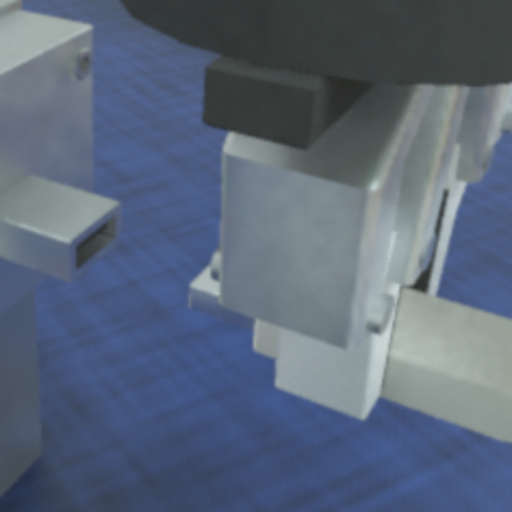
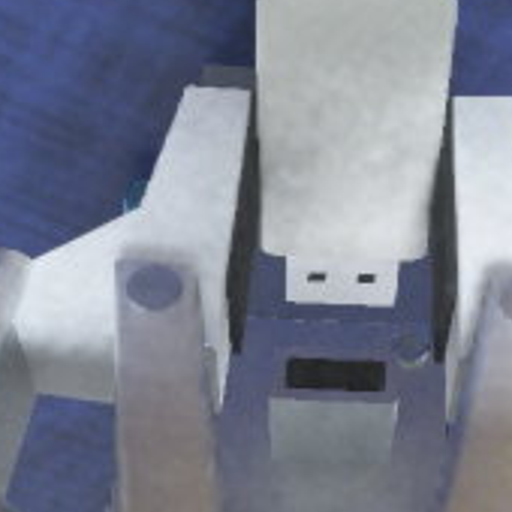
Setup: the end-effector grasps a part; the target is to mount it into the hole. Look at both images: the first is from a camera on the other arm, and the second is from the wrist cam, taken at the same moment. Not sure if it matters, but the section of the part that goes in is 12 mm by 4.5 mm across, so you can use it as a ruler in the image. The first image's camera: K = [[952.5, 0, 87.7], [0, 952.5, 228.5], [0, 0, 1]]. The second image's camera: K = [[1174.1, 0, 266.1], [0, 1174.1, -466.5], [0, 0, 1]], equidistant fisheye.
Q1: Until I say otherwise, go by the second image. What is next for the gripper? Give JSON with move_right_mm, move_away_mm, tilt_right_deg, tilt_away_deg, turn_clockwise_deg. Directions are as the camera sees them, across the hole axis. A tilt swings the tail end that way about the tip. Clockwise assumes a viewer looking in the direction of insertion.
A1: {"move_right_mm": 0.0, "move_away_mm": 0.0, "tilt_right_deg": 0, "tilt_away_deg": 0, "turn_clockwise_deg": 0}
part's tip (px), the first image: (206, 278)
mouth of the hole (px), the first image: (96, 241)
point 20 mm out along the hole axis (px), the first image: (202, 277)
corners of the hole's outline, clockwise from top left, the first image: (75, 245), (115, 214), (115, 237), (76, 270)
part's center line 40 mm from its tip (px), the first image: (466, 364)
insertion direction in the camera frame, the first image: [-0.84, -0.27, 0.48]
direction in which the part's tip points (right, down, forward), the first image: [-0.83, -0.27, 0.48]
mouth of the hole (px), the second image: (335, 374)
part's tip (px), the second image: (341, 289)
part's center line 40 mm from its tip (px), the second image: (354, 49)
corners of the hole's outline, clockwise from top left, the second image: (287, 356), (385, 360), (384, 391), (284, 387)
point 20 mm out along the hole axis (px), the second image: (340, 292)
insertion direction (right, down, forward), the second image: [0.01, 0.94, 0.33]
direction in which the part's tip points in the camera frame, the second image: [0.01, 0.94, 0.34]
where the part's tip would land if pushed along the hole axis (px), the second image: (335, 374)
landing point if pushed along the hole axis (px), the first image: (96, 241)
